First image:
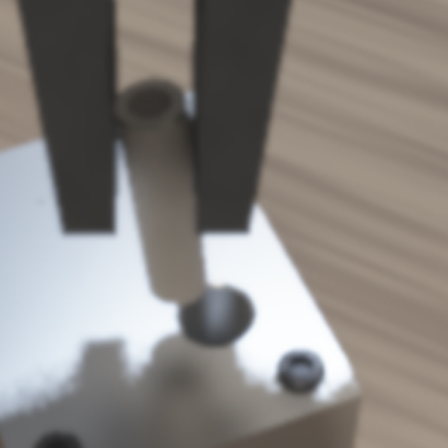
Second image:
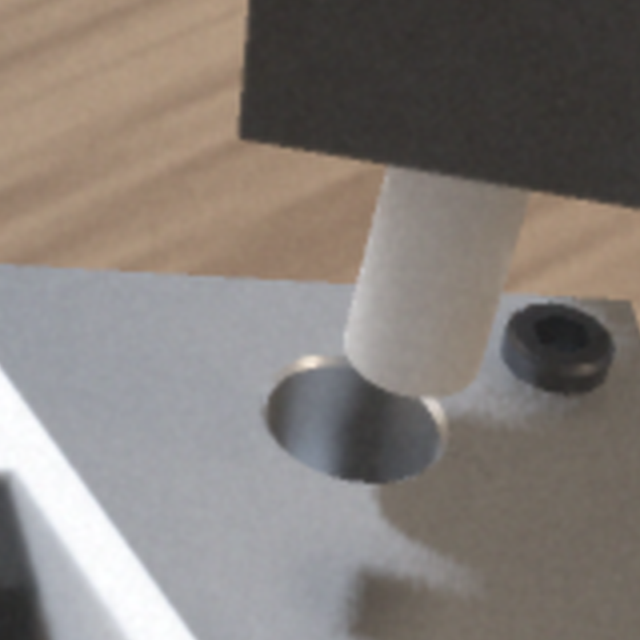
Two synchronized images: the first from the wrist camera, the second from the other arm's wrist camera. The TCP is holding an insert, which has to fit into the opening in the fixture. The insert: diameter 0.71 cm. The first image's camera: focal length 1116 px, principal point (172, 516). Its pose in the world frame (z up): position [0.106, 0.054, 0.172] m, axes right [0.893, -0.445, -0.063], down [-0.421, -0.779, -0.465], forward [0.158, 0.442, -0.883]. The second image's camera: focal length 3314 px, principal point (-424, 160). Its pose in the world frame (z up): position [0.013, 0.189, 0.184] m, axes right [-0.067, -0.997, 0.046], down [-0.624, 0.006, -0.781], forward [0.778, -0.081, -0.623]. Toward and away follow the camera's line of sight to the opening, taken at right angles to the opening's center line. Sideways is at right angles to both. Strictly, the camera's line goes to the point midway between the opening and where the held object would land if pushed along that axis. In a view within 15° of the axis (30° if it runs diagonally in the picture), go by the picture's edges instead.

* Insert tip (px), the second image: (411, 350)
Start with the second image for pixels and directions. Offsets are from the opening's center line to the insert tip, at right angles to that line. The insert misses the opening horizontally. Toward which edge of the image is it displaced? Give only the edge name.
right
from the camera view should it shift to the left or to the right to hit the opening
to the left
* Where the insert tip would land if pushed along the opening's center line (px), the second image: (377, 477)
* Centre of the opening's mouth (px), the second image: (354, 417)
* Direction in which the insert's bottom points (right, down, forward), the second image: [-0.03, 0.76, 0.65]
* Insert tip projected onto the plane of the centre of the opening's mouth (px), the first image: (182, 329)
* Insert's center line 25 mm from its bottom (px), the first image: (151, 112)
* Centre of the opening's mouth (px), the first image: (216, 314)
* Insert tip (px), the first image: (177, 281)
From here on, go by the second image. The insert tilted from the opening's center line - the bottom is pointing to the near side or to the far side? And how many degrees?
Far side, 2 deg
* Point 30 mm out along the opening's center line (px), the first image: (207, 126)
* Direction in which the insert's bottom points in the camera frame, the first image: [0.11, 0.46, 0.88]
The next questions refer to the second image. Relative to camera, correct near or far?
Far
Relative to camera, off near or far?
Near
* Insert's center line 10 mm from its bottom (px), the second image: (451, 208)
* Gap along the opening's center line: 0.0092 m
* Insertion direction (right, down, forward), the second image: [-0.05, 0.78, 0.62]
